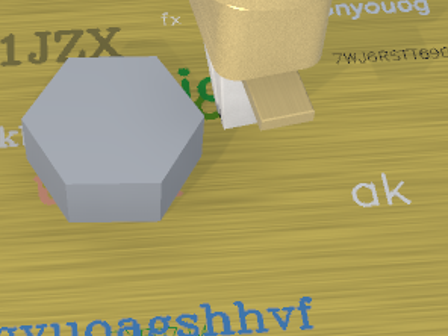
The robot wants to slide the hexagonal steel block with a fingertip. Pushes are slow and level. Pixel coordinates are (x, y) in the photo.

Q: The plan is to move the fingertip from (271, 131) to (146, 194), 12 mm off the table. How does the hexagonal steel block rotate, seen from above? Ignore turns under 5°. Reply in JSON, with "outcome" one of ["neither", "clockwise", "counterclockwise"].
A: {"outcome": "clockwise"}
